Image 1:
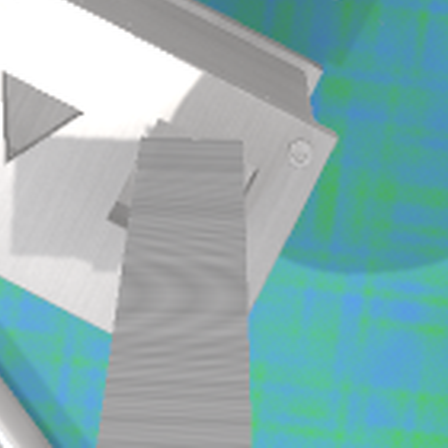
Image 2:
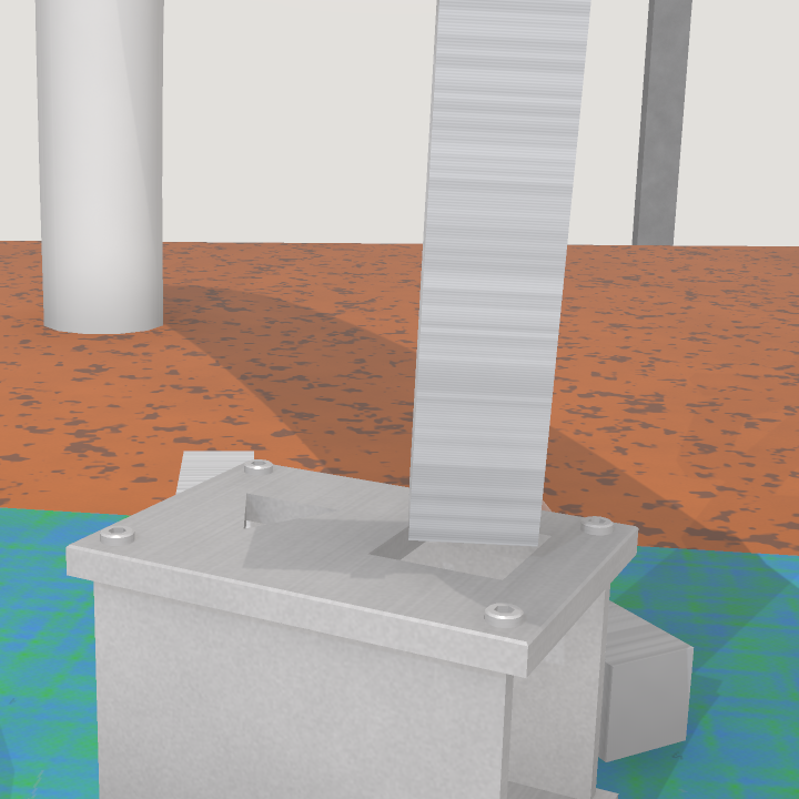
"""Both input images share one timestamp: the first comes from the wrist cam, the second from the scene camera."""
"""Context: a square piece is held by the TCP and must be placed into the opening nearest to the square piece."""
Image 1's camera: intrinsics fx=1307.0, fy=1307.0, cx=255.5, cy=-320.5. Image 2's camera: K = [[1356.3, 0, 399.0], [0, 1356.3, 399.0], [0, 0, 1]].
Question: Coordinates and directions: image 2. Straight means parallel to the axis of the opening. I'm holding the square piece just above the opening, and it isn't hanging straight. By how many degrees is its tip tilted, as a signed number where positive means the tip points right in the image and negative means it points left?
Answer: -2°

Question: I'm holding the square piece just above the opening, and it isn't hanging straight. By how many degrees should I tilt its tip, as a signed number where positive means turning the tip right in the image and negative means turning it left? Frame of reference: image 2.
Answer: 2°

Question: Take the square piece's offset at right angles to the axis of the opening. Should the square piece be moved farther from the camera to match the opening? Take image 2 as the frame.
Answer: No

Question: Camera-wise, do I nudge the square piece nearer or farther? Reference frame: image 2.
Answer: nearer

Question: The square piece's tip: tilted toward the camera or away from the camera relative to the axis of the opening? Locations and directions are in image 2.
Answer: away

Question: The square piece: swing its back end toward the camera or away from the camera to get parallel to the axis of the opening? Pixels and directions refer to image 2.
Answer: away

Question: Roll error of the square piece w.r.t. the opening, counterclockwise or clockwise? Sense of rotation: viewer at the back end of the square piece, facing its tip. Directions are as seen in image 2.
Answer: counterclockwise

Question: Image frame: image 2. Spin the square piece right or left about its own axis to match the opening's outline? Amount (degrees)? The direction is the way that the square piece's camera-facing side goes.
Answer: left, 25 deg

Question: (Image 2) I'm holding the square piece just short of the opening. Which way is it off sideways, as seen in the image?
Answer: Right.

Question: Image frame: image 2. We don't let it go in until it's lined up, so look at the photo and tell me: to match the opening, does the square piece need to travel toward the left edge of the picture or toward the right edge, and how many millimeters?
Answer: Toward the left edge, 1.2 mm

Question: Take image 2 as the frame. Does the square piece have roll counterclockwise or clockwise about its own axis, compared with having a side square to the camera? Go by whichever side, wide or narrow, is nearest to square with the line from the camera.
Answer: counterclockwise
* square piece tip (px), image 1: (189,187)
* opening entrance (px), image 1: (183,194)
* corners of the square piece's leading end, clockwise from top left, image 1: (140,136), (243,140), (238,237), (136,233)
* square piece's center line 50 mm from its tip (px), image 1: (180,353)
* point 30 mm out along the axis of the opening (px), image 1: (174,259)
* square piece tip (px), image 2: (470,514)
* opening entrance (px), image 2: (462,544)
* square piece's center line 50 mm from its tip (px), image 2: (494,202)
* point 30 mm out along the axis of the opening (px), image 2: (470,356)
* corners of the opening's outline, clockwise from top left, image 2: (367,554), (426,513), (551,535), (502,580)
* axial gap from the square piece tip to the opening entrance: 4.1 mm
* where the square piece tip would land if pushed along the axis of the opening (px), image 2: (469,538)
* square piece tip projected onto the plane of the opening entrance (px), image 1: (190,179)

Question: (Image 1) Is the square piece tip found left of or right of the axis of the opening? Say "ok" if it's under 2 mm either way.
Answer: ok

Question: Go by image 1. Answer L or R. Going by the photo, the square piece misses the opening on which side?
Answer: R

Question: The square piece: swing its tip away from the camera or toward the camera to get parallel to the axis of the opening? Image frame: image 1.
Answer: away

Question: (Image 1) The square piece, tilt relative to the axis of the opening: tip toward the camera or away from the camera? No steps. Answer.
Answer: toward

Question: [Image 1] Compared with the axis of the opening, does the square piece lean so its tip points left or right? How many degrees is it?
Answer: left, 2 deg

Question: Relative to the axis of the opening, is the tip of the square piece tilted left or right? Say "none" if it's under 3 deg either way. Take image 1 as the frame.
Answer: none
